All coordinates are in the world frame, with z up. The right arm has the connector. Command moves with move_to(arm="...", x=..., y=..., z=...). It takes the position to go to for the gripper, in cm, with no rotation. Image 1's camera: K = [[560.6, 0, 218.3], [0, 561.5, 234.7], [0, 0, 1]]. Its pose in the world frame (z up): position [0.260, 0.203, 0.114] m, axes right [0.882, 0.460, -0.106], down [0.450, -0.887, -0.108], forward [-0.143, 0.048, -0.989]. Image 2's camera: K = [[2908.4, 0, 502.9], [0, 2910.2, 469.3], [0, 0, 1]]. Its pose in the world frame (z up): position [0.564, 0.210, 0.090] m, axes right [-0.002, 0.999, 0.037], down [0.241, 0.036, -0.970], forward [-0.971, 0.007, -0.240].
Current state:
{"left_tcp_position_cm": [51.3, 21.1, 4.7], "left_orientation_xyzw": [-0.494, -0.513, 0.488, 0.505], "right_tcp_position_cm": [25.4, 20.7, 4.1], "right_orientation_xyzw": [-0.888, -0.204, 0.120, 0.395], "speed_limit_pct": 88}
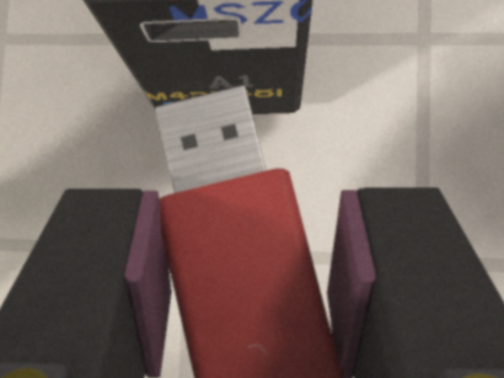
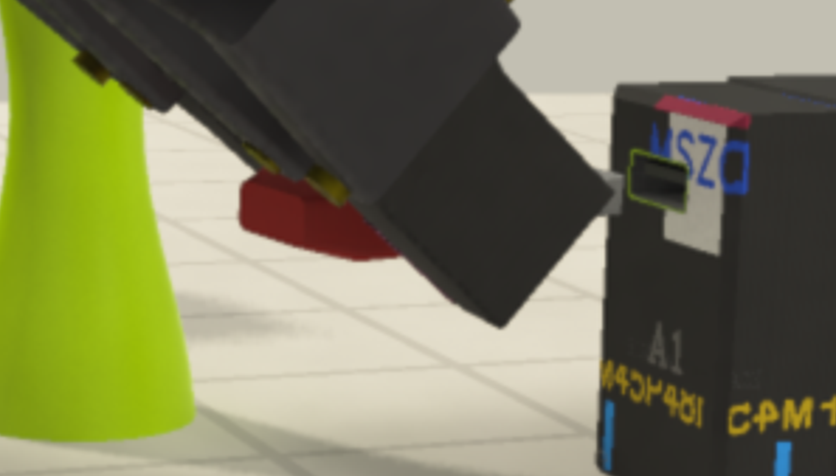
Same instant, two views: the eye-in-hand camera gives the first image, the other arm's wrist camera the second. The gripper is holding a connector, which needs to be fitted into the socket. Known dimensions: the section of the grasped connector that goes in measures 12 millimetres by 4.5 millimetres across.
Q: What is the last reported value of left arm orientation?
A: [-0.494, -0.513, 0.488, 0.505]
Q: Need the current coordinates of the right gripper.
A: [25.4, 20.7, 4.1]
